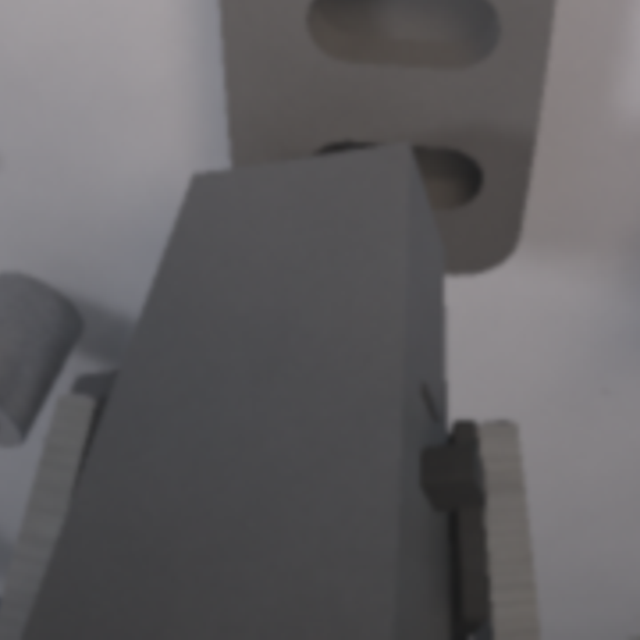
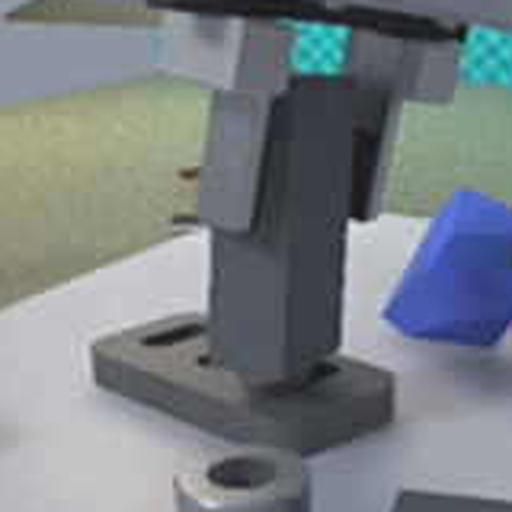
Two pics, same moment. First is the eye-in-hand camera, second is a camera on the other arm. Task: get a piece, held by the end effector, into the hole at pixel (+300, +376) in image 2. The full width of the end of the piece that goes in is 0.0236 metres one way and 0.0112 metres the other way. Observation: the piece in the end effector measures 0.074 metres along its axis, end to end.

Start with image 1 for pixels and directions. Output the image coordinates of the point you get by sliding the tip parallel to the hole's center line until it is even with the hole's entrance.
(325, 178)
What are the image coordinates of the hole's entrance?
(395, 177)
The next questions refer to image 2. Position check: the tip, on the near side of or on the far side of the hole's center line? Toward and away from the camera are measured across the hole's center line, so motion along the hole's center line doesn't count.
Near side
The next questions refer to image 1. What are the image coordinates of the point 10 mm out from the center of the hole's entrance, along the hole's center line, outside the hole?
(389, 225)
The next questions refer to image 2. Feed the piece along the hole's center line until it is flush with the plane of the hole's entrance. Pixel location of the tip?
(276, 387)
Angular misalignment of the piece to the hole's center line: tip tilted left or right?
Left
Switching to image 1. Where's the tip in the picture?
(325, 181)
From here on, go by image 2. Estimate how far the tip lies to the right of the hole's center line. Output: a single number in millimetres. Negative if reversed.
-6.0
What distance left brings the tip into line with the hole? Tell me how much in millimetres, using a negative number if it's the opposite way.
-6.0
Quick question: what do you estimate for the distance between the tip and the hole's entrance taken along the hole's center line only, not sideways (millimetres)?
0.7 mm
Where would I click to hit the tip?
(276, 385)
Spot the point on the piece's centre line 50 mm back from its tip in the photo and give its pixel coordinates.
(282, 178)
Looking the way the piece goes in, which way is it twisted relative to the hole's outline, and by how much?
Counterclockwise, 16.3°
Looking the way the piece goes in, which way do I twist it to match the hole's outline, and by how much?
Clockwise, 16.3°
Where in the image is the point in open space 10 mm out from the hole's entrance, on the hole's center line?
(300, 338)
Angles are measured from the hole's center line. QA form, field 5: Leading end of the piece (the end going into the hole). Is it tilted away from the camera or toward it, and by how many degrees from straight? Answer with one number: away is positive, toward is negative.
-2.1°
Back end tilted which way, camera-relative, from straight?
Away from the camera.
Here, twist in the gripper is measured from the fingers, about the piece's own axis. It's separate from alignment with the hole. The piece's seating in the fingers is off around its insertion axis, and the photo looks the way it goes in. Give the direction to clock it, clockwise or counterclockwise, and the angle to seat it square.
clockwise, 16.4°
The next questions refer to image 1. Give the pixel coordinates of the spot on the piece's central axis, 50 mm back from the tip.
(273, 501)
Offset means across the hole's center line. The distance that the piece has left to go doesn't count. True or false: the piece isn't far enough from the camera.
False
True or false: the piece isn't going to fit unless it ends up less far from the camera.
True
